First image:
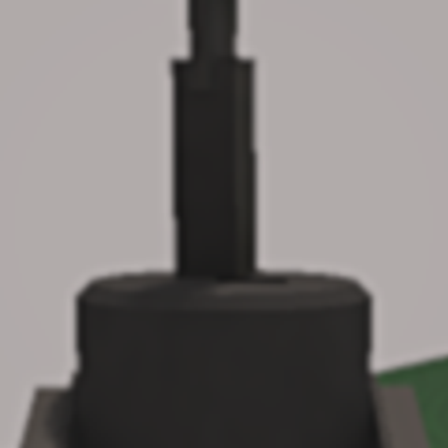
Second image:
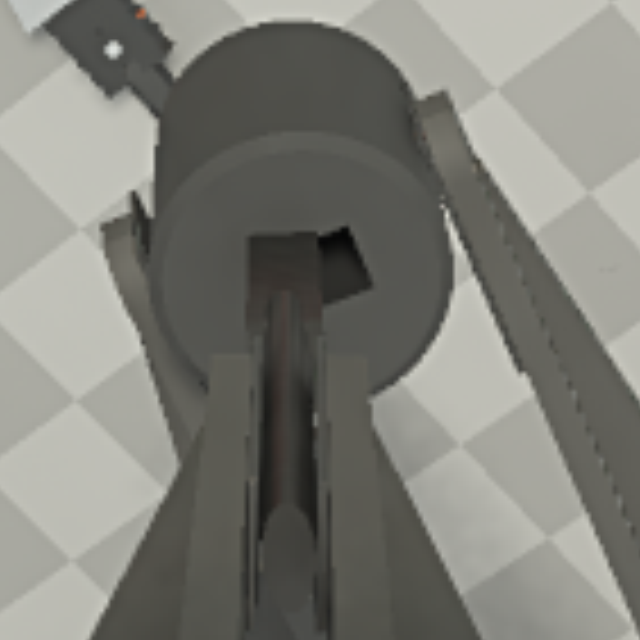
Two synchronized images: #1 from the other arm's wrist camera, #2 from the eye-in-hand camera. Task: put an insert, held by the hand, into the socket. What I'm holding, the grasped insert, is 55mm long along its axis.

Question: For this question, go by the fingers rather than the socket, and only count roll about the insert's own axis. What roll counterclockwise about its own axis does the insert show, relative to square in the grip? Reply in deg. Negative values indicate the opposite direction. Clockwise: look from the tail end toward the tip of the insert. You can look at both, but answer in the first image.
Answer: +3.6

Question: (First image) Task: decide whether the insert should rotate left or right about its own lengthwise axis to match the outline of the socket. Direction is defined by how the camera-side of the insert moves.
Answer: Right

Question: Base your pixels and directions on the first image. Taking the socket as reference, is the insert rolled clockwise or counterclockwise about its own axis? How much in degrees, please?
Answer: 19.0° clockwise

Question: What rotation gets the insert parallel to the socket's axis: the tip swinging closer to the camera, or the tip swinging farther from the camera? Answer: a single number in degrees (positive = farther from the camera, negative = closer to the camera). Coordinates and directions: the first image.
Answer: +1.2

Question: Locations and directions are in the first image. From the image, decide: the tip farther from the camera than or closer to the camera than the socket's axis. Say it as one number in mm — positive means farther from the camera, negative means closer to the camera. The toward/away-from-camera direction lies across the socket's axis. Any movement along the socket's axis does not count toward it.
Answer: +2.0

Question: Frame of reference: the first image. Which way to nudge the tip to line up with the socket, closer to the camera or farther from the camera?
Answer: Closer

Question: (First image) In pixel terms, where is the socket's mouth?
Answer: (251, 280)

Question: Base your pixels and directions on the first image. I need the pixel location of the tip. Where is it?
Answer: (216, 275)

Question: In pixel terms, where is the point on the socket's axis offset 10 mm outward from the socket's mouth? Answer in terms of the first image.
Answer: (252, 172)

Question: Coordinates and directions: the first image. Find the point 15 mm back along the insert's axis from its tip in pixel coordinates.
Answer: (214, 115)

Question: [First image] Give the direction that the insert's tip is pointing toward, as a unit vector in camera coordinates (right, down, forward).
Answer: [0.01, 1.00, 0.04]

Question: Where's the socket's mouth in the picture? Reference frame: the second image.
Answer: (327, 269)

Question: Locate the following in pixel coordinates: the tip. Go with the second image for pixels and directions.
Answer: (284, 264)

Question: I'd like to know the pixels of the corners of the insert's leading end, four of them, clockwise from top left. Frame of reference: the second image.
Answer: (247, 233), (317, 230), (321, 295), (251, 298)

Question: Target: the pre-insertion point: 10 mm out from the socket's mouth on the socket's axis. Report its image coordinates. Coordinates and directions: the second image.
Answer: (332, 314)

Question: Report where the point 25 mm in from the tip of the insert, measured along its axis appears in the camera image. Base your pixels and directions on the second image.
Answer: (286, 381)

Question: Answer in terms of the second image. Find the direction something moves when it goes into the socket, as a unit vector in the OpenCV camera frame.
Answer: [-0.02, -0.34, 0.94]

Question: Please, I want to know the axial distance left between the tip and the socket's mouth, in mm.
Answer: 0.3

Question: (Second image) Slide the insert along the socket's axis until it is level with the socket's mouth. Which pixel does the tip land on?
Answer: (284, 263)

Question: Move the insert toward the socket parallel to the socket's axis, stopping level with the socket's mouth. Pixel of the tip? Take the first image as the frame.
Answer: (216, 278)
